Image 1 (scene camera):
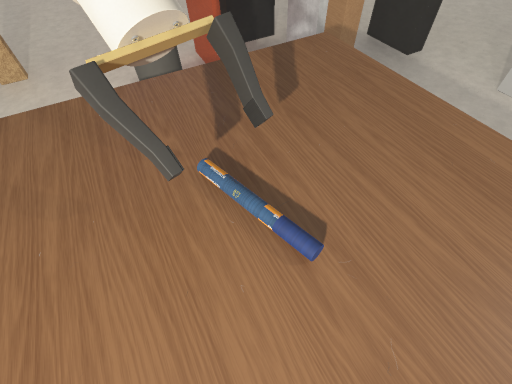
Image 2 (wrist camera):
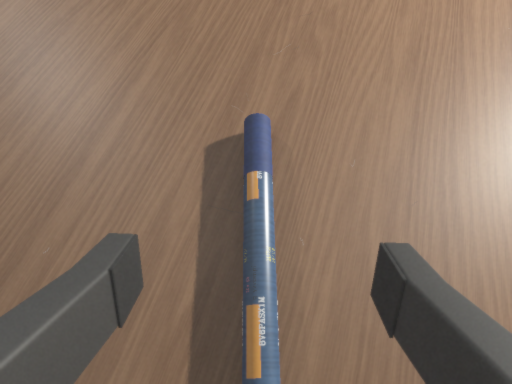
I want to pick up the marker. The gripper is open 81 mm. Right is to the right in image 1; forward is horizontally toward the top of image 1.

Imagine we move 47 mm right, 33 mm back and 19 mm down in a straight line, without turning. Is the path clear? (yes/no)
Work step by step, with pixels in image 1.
Path of the gripper's tip: (223, 146) to (283, 191)
Height above the table: 54 mm to 36 mm
Nothing is in the way.
Answer: yes
